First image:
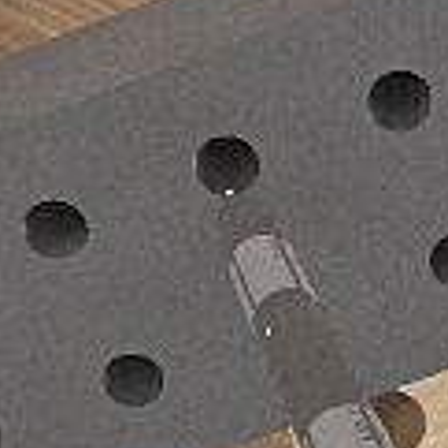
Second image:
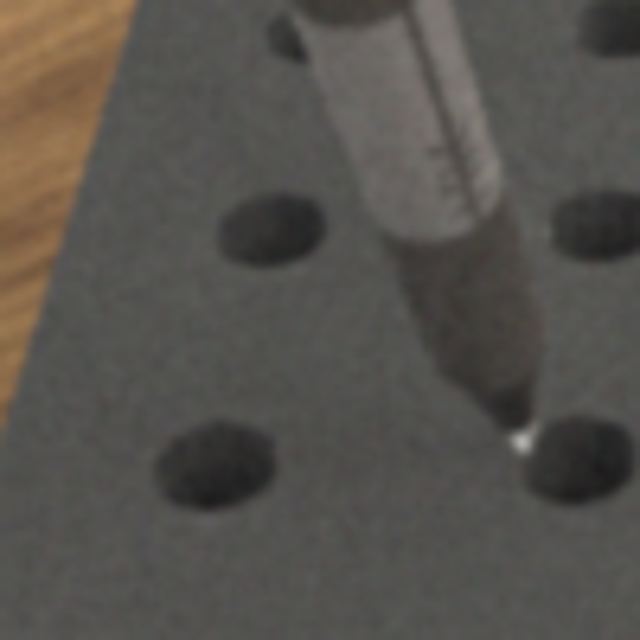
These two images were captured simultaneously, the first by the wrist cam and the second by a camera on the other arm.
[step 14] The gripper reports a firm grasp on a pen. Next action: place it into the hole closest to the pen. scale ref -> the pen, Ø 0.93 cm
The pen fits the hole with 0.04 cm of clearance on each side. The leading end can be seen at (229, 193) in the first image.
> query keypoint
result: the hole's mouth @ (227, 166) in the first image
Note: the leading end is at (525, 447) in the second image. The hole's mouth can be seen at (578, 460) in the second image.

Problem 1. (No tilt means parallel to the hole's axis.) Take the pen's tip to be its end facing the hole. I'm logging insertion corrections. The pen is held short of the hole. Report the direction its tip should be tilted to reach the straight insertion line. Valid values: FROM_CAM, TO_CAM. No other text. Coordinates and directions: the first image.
TO_CAM
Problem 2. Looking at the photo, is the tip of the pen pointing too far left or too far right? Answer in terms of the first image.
It's pointing too far left.
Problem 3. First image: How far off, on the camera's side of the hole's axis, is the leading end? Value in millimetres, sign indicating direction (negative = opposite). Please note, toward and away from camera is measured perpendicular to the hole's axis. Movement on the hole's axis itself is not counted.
-4
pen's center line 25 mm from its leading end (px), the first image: (257, 253)
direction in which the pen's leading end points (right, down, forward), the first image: [-0.30, -0.41, 0.86]
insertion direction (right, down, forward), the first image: [-0.12, -0.43, 0.89]
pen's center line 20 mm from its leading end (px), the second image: (466, 280)
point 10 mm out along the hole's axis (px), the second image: (561, 365)
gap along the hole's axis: 0 mm
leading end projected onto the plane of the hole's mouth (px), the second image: (525, 449)
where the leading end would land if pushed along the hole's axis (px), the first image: (229, 193)
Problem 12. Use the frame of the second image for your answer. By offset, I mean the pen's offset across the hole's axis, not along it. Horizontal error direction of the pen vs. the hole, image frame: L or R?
L
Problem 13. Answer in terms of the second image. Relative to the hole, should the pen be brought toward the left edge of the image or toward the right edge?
It should be brought toward the right edge.
